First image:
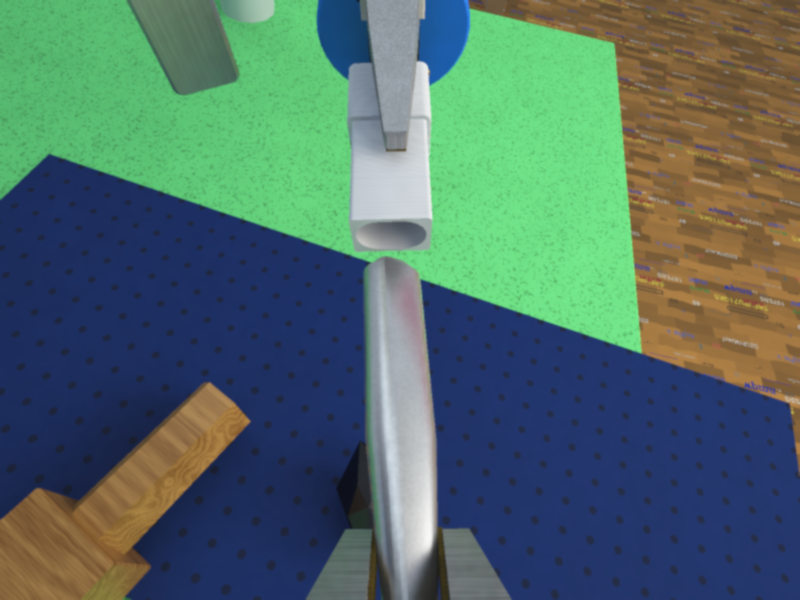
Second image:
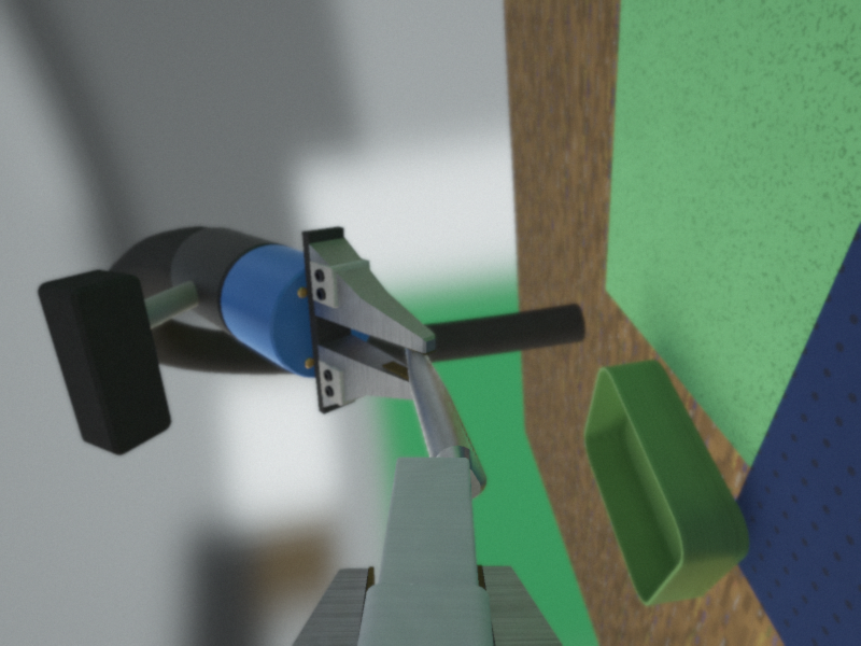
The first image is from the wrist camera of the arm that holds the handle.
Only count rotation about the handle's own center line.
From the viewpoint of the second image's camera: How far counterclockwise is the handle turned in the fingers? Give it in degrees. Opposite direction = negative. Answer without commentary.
+28
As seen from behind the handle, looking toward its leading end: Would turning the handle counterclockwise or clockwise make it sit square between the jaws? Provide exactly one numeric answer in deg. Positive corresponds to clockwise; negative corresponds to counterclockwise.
-28
